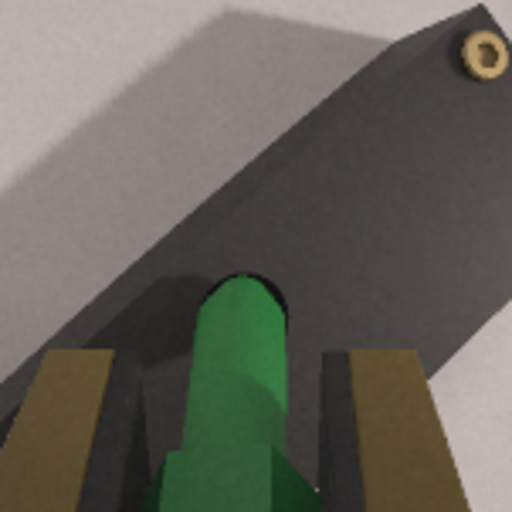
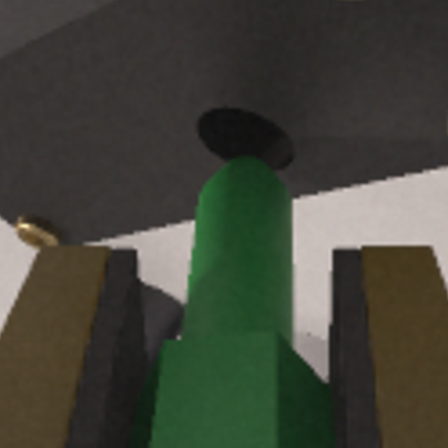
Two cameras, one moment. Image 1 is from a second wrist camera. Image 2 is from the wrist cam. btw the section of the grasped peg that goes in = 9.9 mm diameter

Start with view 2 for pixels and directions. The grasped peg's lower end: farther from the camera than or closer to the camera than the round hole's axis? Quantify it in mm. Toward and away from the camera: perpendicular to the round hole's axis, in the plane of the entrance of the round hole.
farther, 2 mm
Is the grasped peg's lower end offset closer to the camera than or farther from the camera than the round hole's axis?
farther
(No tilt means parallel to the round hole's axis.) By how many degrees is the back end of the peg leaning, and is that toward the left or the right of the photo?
8.5°, toward the right.
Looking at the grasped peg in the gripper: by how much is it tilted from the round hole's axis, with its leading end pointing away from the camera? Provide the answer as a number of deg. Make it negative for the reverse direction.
30.7
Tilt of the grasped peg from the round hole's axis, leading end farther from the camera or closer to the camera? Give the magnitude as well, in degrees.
farther, 30.7 degrees
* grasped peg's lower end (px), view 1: [242, 298]
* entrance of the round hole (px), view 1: [244, 318]
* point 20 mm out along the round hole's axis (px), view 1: [296, 333]
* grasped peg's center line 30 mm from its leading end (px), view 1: [233, 462]
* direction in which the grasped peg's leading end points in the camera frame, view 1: [0.00, -0.58, 0.82]
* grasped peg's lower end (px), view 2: [246, 179]
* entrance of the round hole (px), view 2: [245, 140]
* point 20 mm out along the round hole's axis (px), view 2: [183, 297]
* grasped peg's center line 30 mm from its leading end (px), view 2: [237, 353]
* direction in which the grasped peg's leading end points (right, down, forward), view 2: [0.00, -0.58, 0.82]
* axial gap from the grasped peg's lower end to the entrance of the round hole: 3 mm
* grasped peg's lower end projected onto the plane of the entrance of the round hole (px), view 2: [255, 157]
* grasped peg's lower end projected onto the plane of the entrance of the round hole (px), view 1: [235, 297]
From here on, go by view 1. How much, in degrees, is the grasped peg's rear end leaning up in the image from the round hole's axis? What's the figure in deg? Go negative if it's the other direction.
-30.3
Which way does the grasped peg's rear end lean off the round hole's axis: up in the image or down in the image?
down
